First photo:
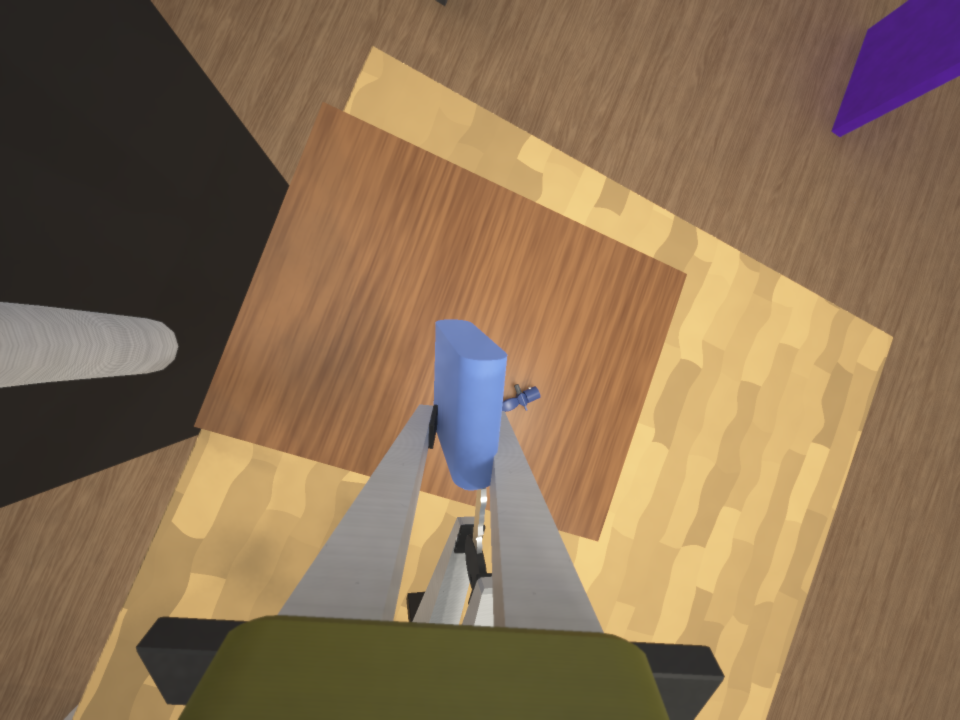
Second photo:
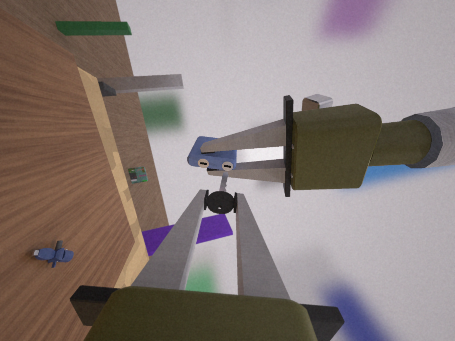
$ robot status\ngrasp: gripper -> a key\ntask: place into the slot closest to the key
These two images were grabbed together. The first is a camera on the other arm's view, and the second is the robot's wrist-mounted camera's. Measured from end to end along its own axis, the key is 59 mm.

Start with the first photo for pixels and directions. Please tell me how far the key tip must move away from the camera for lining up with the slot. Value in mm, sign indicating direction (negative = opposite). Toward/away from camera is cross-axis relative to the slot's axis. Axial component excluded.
-1.8

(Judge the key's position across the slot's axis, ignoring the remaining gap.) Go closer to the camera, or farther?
Closer.

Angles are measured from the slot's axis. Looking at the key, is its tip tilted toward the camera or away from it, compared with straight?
toward

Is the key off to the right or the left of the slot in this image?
The right

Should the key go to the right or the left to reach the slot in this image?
The left
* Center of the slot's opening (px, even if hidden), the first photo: (473, 476)
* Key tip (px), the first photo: (482, 487)
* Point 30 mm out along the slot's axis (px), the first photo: (469, 534)
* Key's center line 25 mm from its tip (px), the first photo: (478, 531)
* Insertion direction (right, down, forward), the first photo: [0.07, -0.94, -0.33]
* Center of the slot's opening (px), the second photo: (227, 166)
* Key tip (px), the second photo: (226, 172)
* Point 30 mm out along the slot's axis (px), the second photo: (225, 182)
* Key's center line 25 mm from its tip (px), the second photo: (223, 186)
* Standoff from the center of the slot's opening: 6.2 mm
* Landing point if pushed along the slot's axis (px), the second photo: (226, 169)
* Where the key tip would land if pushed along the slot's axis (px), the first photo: (483, 474)
